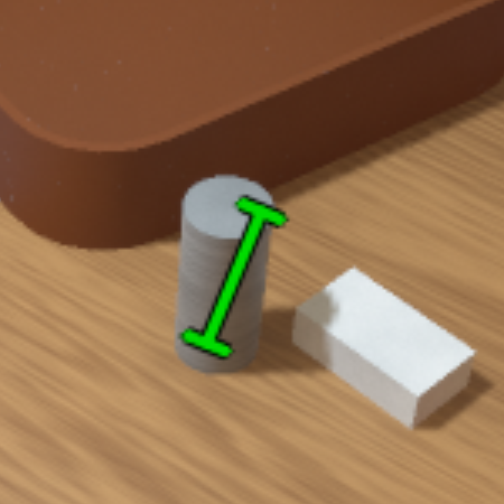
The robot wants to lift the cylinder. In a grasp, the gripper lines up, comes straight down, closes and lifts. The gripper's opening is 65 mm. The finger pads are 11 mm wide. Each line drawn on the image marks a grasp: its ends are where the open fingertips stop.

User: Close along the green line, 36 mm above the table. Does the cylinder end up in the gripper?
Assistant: Yes.
